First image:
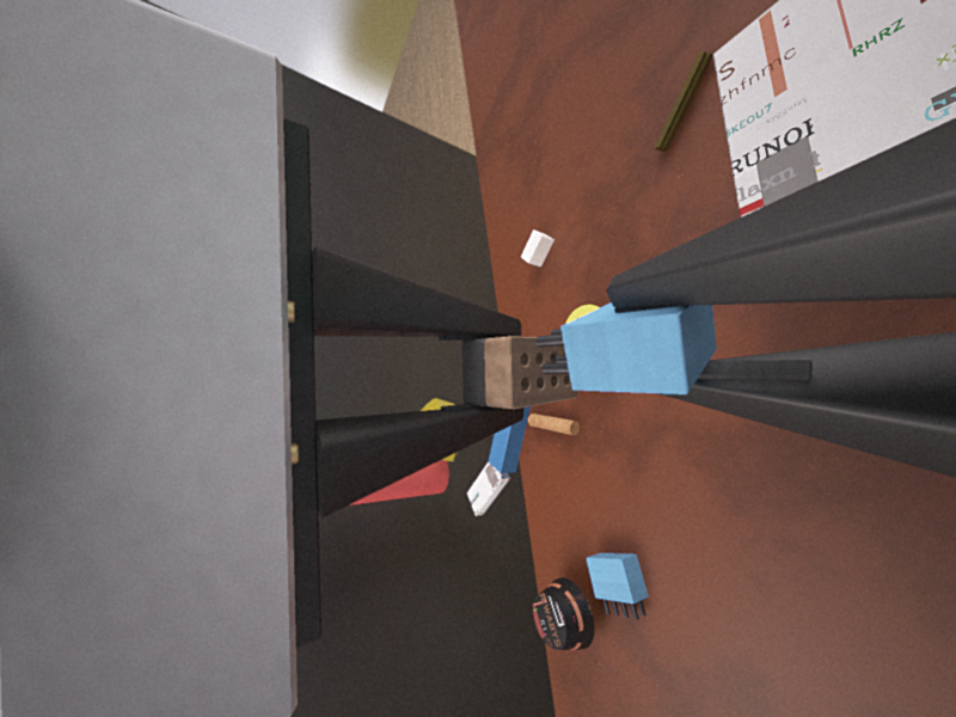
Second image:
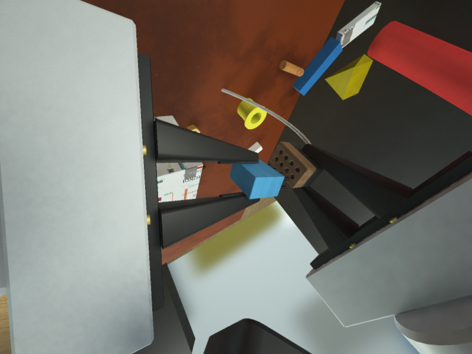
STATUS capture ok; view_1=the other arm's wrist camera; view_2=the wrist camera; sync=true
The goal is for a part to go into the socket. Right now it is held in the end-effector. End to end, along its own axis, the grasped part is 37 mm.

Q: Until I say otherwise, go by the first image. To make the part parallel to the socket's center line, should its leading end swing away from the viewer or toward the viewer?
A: away

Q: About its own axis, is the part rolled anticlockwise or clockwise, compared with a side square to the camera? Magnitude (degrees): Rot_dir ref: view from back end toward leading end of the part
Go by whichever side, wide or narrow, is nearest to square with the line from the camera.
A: anticlockwise, 13.5°

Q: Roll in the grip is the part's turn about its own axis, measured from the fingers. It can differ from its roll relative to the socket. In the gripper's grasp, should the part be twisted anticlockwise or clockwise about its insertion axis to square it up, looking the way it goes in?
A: Anticlockwise

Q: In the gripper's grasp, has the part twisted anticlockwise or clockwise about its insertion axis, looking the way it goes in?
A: Clockwise

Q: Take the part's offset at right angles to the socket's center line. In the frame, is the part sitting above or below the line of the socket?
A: Above

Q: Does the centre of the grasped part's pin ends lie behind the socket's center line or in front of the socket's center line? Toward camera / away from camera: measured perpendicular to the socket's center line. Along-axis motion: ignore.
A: in front

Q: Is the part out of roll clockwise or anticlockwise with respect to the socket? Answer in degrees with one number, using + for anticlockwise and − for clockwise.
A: 16.4

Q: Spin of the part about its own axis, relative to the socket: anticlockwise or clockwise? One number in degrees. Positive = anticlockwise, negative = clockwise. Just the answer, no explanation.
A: 16.4
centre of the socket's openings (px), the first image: (548, 370)
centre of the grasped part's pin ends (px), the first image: (562, 343)
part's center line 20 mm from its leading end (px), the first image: (628, 339)
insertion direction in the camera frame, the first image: [-0.68, 0.02, 0.73]
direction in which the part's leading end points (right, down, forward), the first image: [-0.71, 0.03, 0.70]
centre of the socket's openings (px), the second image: (286, 164)
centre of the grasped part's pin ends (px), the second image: (277, 176)
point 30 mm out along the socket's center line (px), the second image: (259, 164)
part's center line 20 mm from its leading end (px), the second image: (258, 176)
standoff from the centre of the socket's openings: 10 mm
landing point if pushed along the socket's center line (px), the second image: (285, 175)
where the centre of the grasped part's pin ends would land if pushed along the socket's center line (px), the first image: (536, 345)

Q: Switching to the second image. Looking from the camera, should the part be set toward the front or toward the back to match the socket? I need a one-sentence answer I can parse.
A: It should be set toward the front.

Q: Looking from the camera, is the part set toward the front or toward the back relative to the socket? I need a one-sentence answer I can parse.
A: It is set toward the back.

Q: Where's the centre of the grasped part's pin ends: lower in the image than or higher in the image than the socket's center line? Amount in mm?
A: lower, 10 mm

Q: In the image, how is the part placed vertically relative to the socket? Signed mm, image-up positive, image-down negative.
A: -10 mm
